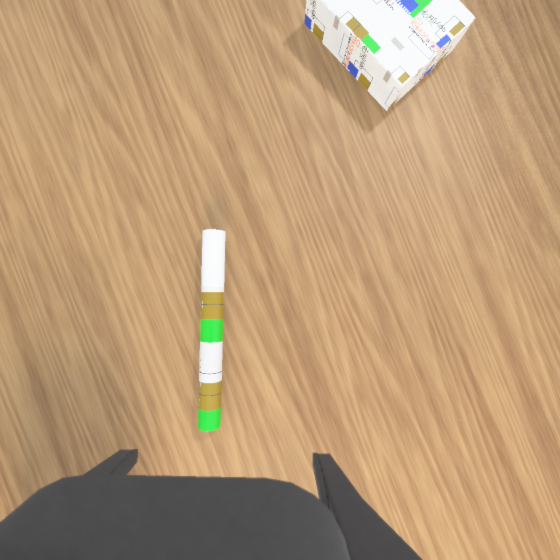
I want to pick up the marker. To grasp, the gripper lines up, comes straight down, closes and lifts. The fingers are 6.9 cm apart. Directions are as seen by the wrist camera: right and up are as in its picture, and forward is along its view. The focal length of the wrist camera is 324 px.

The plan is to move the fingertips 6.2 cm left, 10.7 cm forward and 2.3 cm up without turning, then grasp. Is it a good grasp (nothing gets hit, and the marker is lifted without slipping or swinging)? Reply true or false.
false
